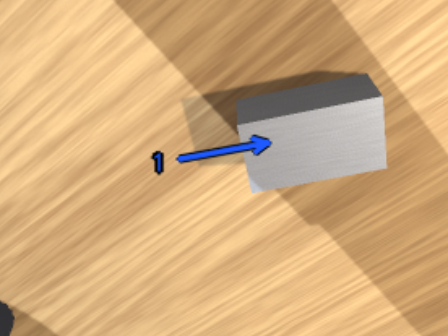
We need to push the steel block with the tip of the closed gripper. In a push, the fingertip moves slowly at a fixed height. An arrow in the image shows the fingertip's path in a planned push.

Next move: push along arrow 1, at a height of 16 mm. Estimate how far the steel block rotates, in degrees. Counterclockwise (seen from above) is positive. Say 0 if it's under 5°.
0
